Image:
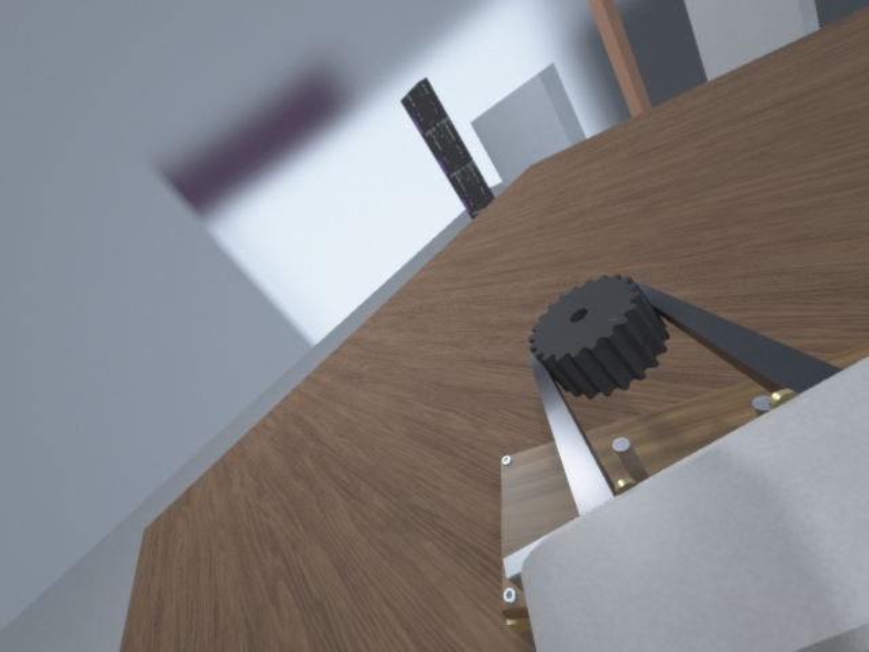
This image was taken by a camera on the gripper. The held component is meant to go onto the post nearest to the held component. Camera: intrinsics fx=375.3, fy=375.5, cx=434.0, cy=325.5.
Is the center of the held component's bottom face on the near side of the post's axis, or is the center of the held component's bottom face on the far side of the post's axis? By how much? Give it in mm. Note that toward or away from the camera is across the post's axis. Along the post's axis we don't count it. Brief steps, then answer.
Bottom at [608, 353], post at [621, 444]
Gap along the axis ≈ 35.4 mm
Pushed straight on, it lands at [639, 412]
Its miss has a component of 23.3 px to the far side
Scale that way ≈ 1.91 px/mm
Offset = 23.3 / 1.91 = 12.2 mm
Answer: 12.2 mm to the far side
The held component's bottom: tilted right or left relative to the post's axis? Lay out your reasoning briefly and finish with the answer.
Bottom at [608, 353]
20 mm back along its center line: [581, 319]
If it were straight, that would be at [588, 316]
The difference has a component of 7.7 px left
At about 2.77 px/mm, that's 7.7 / 2.77 = 2.8 mm
Its rear end leans asin(2.8 / 20) = 8° that way, so its bottom points right
Answer: right
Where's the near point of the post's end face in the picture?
[624, 450]
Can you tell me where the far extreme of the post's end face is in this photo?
[617, 438]
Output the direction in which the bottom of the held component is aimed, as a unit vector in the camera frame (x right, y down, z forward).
[0.66, 0.69, 0.30]
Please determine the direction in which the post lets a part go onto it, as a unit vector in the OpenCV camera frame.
[0.55, 0.75, 0.36]
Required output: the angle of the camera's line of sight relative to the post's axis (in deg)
41
